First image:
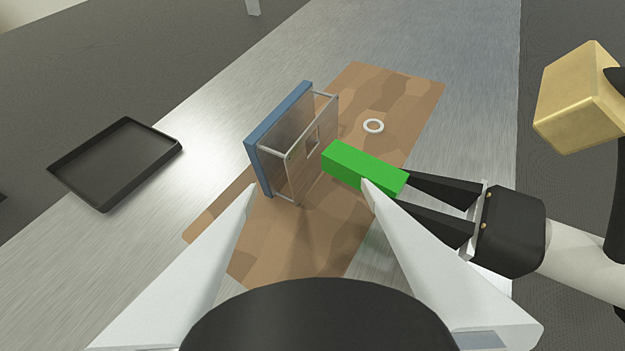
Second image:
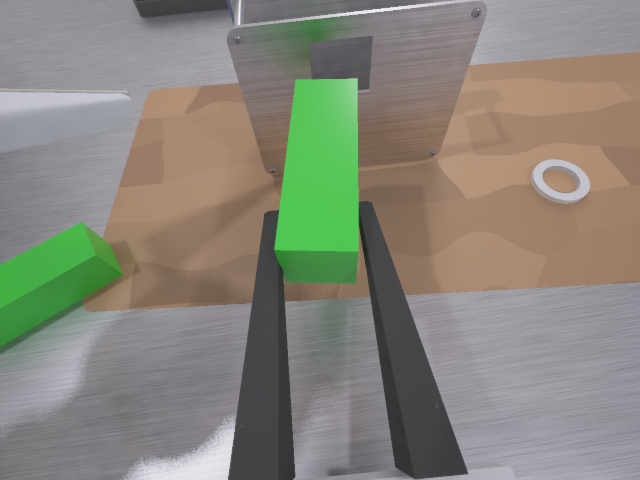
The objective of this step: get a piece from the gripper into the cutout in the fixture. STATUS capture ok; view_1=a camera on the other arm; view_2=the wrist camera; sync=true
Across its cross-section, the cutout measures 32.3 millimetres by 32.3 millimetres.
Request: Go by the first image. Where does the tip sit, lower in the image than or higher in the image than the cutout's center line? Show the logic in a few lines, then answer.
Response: Tip at [328, 154], cutout at [312, 141]
Gap along the axis ≈ 26.7 mm
Pushed straight in, it lands at [308, 147]
Its miss has a component of 6.4 px down in the image
Scale that way ≈ 0.83 px/mm
Offset = 6.4 / 0.83 = 7.7 mm
Answer: Lower
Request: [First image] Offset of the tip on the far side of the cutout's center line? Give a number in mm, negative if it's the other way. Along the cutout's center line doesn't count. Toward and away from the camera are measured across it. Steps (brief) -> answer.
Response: The first image: tip at [328, 154], cutout at [312, 141]
The second image: tip at [327, 104], cutout at [341, 69]
Let g be the gap along the axis, d the offset away from the first image's camera, and s the offset downward in the first image
s ≈ 7.7 mm
In the first image it looks 22.1 mm out along the axis: 0.92 g + 0.39 d - 0.01 s = 22.1
In the second image it looks -9.9 mm across the axis (right is positive): 0.5 d - 0.87 s = -9.9
Solving: g = 26.8 mm, d = -6.4 mm
Answer: -6.4
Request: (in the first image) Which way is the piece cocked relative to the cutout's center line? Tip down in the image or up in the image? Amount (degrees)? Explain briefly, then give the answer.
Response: Tip at [328, 154]
50 mm back along its center line: [366, 174]
If it were straight, that would be at [369, 169]
The difference has a component of 4.8 px down in the image
At about 0.92 px/mm, that's 4.8 / 0.92 = 5.2 mm
Its tail end leans asin(5.2 / 50) = 6° that way, so its tip points up in the image
Answer: Up, 6°
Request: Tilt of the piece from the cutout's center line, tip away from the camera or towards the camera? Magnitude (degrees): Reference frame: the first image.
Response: Away, 5°
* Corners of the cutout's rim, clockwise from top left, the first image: [318, 123], [319, 142], [307, 159], [305, 141]
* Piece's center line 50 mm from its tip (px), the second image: [323, 184]
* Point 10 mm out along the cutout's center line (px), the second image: [343, 81]
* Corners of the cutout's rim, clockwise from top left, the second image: [308, 42], [373, 35], [369, 91], [313, 98]
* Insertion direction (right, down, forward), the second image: [-0.09, -0.87, 0.49]
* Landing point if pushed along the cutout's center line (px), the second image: [322, 70]
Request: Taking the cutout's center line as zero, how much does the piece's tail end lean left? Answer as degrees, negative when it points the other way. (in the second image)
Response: 8
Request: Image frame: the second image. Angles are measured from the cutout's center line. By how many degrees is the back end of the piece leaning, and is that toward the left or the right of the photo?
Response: 8°, toward the left.
